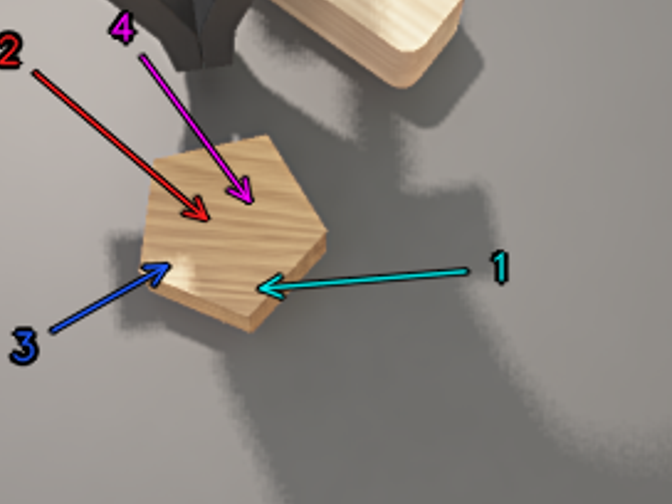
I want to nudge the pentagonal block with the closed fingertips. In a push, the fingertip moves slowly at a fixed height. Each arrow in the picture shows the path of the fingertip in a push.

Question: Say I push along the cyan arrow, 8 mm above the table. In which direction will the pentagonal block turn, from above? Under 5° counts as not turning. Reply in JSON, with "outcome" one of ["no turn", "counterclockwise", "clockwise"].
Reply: {"outcome": "clockwise"}
